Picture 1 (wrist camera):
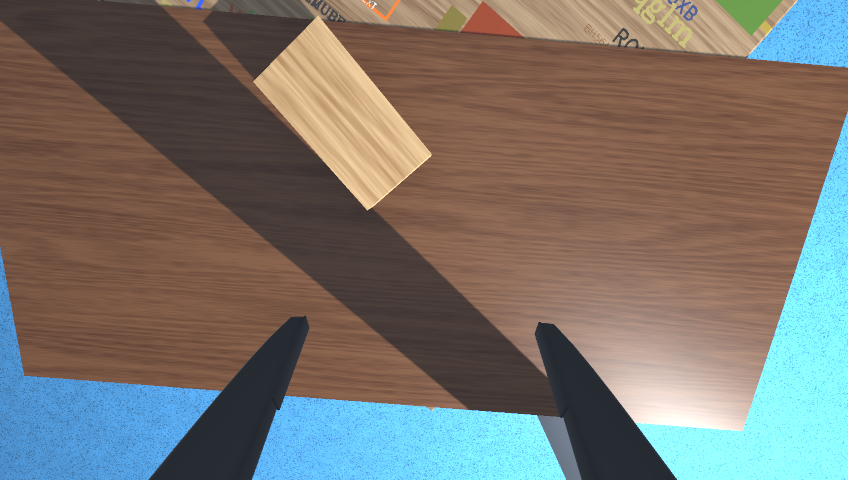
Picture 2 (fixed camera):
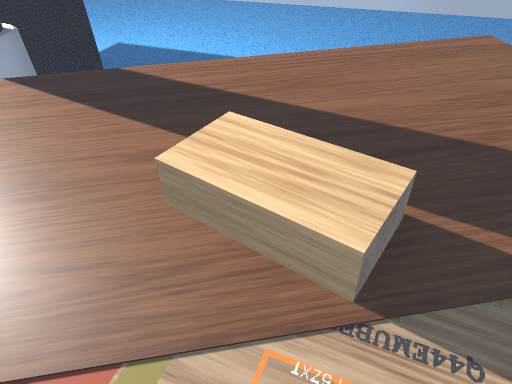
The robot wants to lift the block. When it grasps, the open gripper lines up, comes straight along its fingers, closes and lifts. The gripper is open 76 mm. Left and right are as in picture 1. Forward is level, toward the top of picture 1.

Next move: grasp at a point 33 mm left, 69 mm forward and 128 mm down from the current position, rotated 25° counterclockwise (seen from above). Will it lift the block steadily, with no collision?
Yes
